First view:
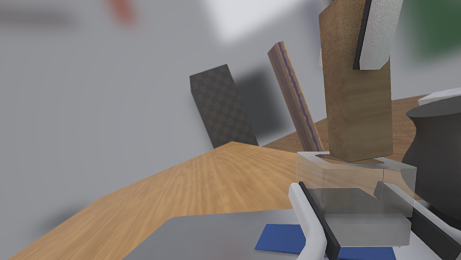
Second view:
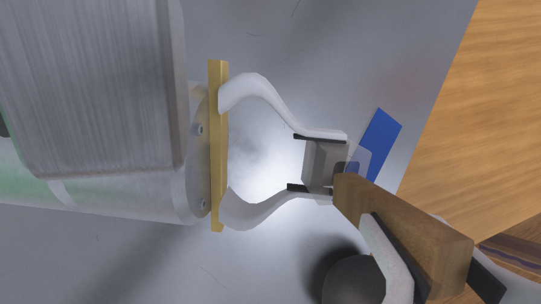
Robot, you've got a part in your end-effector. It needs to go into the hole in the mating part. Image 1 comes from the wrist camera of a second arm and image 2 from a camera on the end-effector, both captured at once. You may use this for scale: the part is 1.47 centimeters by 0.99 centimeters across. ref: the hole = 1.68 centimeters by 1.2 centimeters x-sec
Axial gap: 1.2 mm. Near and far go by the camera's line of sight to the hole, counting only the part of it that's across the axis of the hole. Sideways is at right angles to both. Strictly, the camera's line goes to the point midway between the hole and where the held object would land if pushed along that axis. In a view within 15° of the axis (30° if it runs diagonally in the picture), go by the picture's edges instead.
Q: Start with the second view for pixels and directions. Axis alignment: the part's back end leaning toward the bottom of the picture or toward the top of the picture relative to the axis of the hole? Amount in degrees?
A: Up, 5°

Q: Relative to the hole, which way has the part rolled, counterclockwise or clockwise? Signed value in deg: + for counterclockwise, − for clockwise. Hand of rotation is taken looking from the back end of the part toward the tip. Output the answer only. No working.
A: +5

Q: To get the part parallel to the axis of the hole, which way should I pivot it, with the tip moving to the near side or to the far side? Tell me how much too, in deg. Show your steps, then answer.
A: Tip at [343, 188]
30 mm back along its center line: [397, 229]
If it were straight, that would be at [395, 241]
The difference has a component of 7.1 px to the near side
At about 2.18 px/mm, that's 7.1 / 2.18 = 3.3 mm
Its back end leans asin(3.3 / 30) = 6° that way, so its tip points to the far side
Final answer: Near side, 6°

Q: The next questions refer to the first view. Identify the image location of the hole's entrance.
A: [346, 158]

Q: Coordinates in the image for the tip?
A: [359, 154]

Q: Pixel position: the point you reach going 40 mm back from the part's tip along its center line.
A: [351, 24]

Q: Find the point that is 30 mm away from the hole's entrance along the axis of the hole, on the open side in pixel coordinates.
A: [352, 63]

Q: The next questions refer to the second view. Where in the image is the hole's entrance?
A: [344, 179]

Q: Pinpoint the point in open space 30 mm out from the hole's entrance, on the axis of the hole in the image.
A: [397, 228]

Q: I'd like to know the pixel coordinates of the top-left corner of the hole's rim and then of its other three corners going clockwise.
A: [335, 161], [361, 161], [352, 195], [327, 196]

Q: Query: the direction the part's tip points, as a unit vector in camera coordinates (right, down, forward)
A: [-0.18, -0.23, 0.96]

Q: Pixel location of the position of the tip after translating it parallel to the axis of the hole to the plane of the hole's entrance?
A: [342, 187]

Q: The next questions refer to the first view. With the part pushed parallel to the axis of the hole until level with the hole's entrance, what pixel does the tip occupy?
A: [359, 158]
